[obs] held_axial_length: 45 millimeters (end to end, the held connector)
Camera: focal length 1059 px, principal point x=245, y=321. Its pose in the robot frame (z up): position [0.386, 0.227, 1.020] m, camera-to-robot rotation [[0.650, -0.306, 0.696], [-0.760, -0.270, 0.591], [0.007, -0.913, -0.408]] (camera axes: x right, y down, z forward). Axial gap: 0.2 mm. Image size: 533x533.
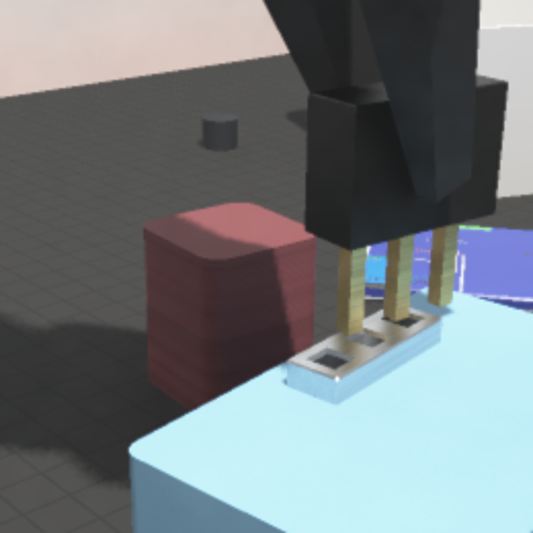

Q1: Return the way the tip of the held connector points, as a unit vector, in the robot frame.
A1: [0.00, 0.00, -1.00]
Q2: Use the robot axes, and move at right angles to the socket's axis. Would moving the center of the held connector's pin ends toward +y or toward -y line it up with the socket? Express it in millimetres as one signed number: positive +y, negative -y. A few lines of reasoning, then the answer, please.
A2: Move to the right ≈ -5.0 mm, along [0.53, -0.85, 0.00]
Move further from the camera ≈ -10.6 mm, along [0.85, 0.53, 0.00]
y: -5.0 × -0.85 + -10.6 × 0.53 = -1.4 mm
So: -1.4
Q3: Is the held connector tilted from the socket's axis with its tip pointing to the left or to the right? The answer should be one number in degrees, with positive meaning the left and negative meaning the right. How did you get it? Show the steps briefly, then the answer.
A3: Tip at x=395, y=316
30 mm back along its center line: x=405, y=168
If it were straight, that would be at x=406, y=168
The difference has a component of 0.7 px to the left
At about 5.42 px/mm, that's 0.7 / 5.42 = 0.1 mm
Its top leans asin(0.1 / 30) = 0° that way
So: 0
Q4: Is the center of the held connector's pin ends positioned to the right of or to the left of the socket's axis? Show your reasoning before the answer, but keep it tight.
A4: Tip at x=395, y=316, socket at x=368, y=337
Gap along the axis ≈ 0.2 mm
Pushed straight in, it lands at x=395, y=317
Its miss has a component of 26.2 px to the right
Scale that way ≈ 5.21 px/mm
Offset = 26.2 / 5.21 = 5.0 mm
So: right
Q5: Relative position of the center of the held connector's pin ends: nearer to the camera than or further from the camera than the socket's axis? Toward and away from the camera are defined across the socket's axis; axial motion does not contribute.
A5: further
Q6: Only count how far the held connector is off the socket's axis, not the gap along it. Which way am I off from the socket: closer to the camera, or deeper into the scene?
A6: Deeper into the scene.
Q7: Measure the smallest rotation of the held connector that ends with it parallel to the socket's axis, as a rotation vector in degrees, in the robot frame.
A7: [0, 0, 0]
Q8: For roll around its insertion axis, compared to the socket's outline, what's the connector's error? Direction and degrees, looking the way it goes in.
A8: Clockwise 14°
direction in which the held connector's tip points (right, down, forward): [0.00, 0.91, 0.41]
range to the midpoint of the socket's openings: 20.2 cm
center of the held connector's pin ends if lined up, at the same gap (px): x=368, y=336
